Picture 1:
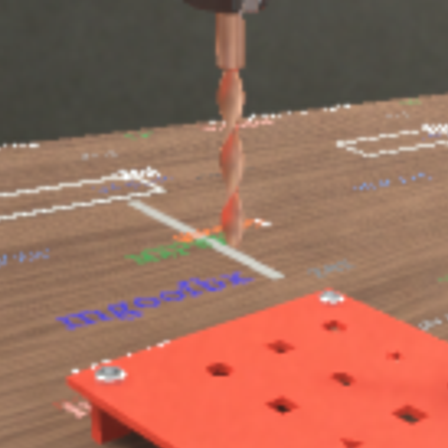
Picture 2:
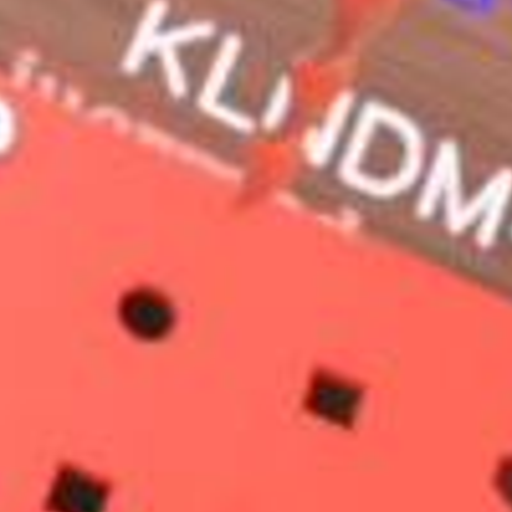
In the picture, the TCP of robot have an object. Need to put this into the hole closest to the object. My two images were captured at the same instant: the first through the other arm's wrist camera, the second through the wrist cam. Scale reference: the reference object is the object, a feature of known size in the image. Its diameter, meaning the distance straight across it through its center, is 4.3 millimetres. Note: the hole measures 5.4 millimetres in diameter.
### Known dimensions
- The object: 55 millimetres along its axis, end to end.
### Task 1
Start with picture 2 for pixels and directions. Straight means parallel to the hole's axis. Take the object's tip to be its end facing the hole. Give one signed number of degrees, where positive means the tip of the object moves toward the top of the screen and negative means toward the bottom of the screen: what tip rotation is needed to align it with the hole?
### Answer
3
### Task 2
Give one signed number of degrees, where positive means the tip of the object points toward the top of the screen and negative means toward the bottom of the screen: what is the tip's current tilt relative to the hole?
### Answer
-3
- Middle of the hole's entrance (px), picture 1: [219, 369]
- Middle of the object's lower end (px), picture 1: [232, 243]
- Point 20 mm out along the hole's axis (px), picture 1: [223, 274]
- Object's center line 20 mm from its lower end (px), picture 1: [230, 132]
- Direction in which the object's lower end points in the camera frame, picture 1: [-0.06, 0.87, 0.49]
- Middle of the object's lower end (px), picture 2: [247, 196]
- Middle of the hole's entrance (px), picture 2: [147, 312]
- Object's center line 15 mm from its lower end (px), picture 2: [306, 94]
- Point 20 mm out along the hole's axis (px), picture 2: [214, 214]
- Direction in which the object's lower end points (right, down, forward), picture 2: [-0.11, 0.56, 0.82]
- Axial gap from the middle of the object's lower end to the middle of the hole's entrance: 26.0 mm
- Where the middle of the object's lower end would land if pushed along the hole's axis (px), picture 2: [155, 326]
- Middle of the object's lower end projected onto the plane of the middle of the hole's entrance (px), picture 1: [226, 369]
